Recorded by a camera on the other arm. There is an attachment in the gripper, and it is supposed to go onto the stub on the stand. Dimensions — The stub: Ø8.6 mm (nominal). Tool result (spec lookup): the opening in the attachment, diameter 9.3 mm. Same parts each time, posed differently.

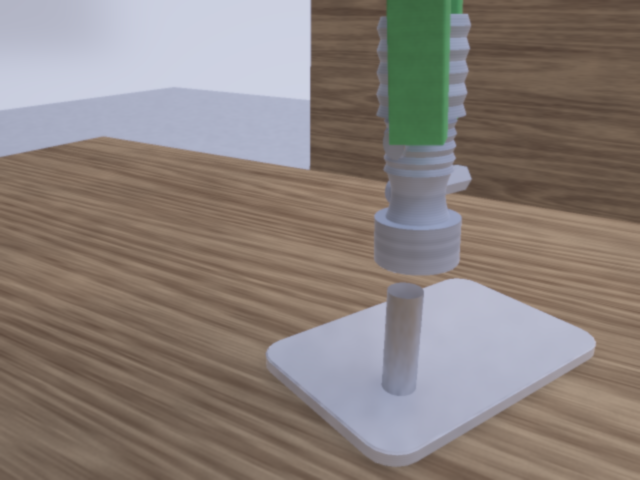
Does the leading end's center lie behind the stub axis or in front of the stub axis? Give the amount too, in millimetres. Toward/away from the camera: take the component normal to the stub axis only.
in front, 1.4 mm
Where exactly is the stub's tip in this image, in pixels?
x=405, y=290
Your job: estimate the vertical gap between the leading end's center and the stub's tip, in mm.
8.6 mm

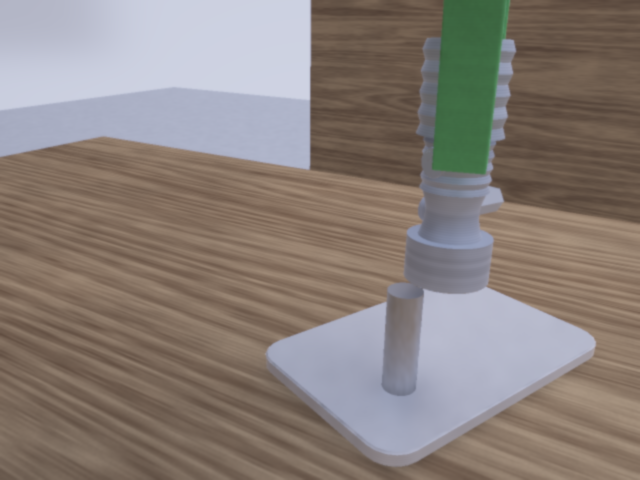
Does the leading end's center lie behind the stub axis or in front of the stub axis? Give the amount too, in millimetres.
in front, 0.3 mm
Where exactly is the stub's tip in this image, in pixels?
x=405, y=290
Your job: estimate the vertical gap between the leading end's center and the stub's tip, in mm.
4.3 mm

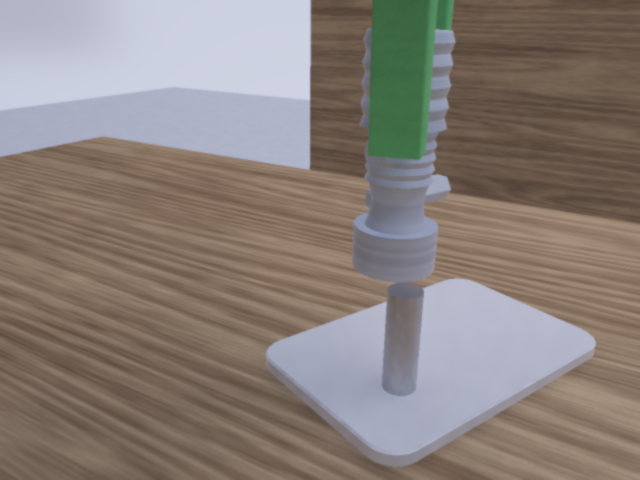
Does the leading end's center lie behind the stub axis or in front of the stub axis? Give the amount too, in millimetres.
behind, 0.7 mm
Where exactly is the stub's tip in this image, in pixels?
x=405, y=290
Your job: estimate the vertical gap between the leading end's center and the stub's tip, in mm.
5.9 mm

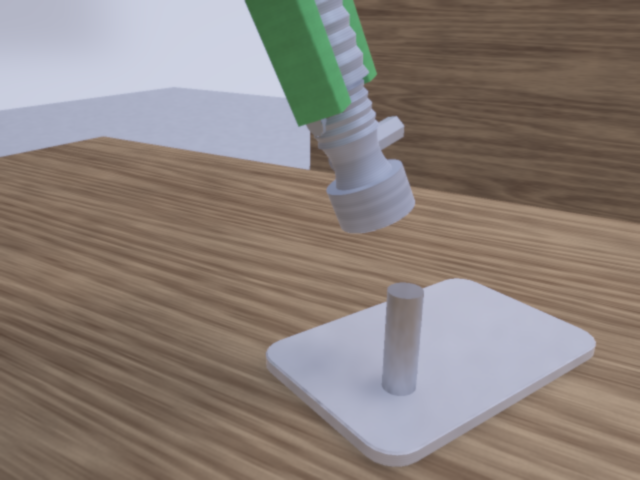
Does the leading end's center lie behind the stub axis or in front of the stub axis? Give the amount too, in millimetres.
behind, 10.4 mm
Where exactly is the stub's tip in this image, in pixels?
x=405, y=290
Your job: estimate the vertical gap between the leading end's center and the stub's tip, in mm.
14.8 mm

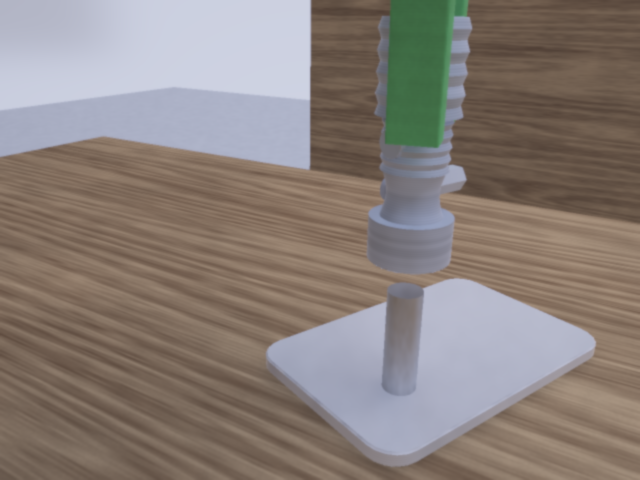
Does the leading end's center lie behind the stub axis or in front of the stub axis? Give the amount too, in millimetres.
0.0 mm
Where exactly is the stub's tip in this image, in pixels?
x=405, y=290
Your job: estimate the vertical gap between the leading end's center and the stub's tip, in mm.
8.4 mm

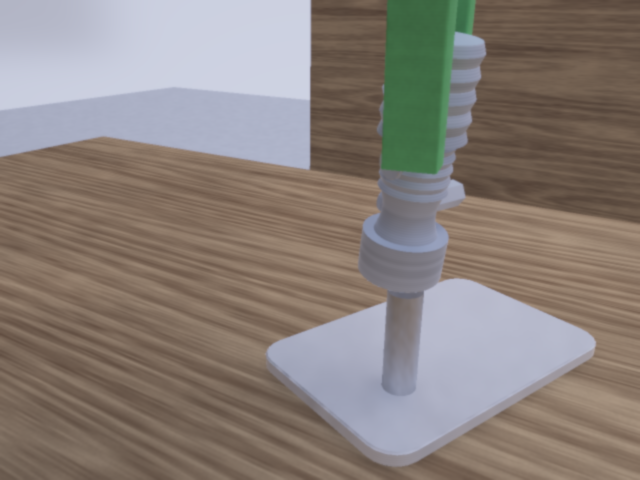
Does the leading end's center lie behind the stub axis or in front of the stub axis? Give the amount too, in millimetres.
in front, 1.1 mm
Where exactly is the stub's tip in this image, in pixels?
x=405, y=290
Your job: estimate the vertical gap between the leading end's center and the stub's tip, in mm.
5.6 mm

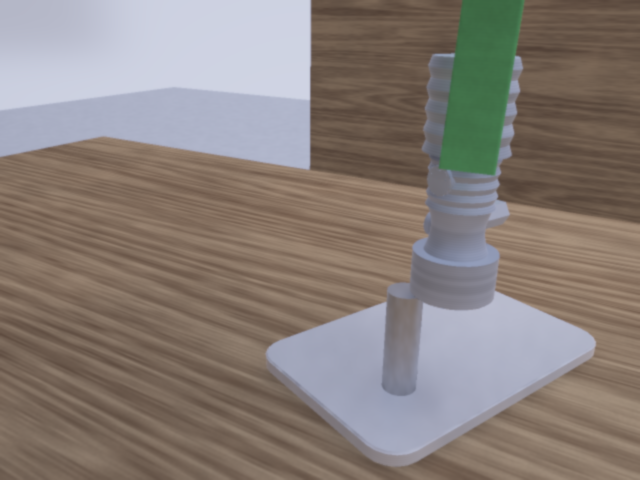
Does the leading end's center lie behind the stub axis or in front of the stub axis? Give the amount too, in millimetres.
in front, 0.9 mm
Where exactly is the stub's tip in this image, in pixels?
x=405, y=290
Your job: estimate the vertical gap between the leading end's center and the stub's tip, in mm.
1.2 mm

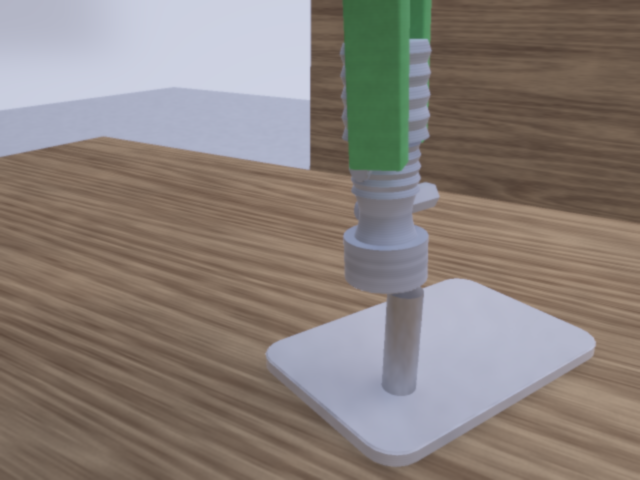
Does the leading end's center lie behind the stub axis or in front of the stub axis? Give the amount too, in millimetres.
in front, 1.1 mm
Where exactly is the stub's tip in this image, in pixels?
x=405, y=290
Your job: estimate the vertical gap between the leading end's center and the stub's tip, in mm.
3.7 mm
